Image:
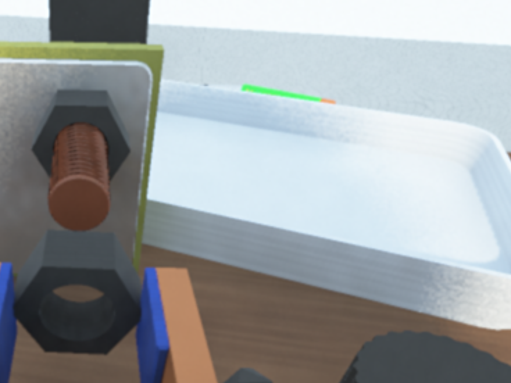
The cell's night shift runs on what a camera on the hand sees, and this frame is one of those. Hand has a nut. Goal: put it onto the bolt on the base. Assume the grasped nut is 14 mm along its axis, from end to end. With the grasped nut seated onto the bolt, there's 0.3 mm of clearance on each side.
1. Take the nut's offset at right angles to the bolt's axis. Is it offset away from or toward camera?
Away
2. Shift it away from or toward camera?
Toward
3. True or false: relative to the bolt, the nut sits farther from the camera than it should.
True
